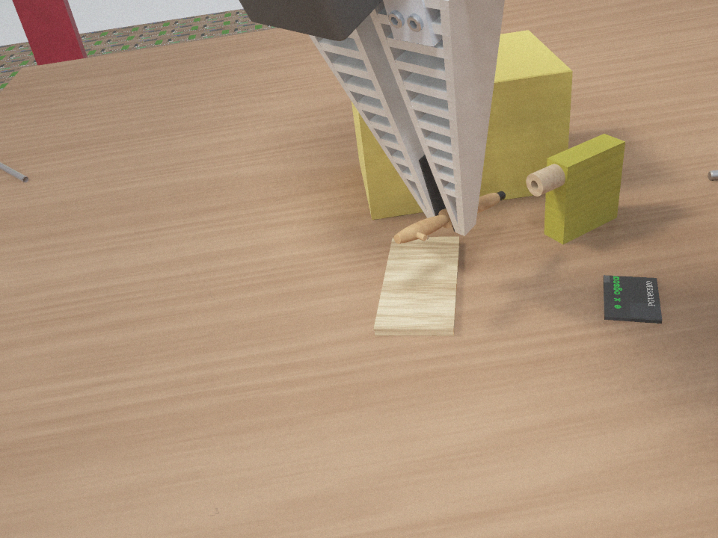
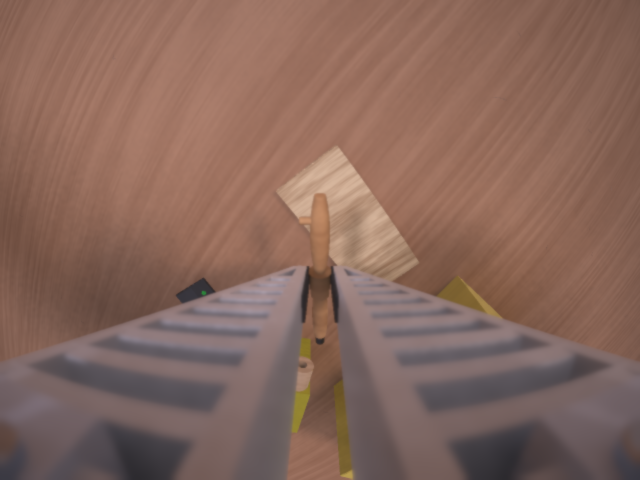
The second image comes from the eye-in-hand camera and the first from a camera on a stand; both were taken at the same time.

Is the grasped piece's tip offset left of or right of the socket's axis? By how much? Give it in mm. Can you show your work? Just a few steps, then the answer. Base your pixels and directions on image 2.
Tip at (319, 341), socket at (302, 364)
Gap along the axis ≈ 15.9 mm
Pushed straight in, it lands at (313, 363)
Its miss has a component of 10.1 px right
Scale that way ≈ 1.98 px/mm
Offset = 10.1 / 1.98 = 5.1 mm
Answer: Right, 5.1 mm

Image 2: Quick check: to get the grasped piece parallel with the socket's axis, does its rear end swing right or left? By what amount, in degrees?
Right, 10°

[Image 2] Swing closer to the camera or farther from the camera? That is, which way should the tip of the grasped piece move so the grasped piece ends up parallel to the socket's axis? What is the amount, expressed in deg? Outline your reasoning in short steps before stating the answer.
If it were straight, the grasped piece would be seen about 50° from end-on
It's seen about 38° from end-on
Its rear end leans 50 - 38 = 12° closer to the camera, so its tip points farther from the camera
Answer: Closer, 12°

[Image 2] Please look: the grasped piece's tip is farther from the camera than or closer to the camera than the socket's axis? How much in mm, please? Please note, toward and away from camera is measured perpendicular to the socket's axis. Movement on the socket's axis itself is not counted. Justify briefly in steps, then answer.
Image 2: tip at (319, 341), socket at (302, 364)
Image 1: tip at (502, 195), socket at (534, 185)
Let g be the gap along the axis, d the offset away from image 2's camera, and s the offset to the right in image 2
s ≈ 5.1 mm
In image 2 it looks 13.0 mm out along the axis: 0.71 g + 0.71 d - 0.02 s = 13.0
In image 1 it looks -2.0 mm across the axis (down is positive): 0.67 d - 0.74 s = -2.0
Solving: g = 15.8 mm, d = 2.6 mm
Answer: Farther, 2.6 mm
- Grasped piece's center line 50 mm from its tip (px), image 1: (436, 222)
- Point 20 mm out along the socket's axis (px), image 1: (503, 199)
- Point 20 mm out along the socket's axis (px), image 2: (310, 335)
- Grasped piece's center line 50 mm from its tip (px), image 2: (319, 257)
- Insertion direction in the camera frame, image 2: [-0.22, 0.90, 0.37]
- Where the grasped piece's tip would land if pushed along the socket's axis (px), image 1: (526, 184)

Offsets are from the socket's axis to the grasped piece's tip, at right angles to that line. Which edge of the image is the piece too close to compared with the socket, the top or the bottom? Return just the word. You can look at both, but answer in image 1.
top

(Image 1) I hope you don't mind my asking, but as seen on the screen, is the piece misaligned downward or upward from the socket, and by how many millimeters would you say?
Upward, 2.0 mm
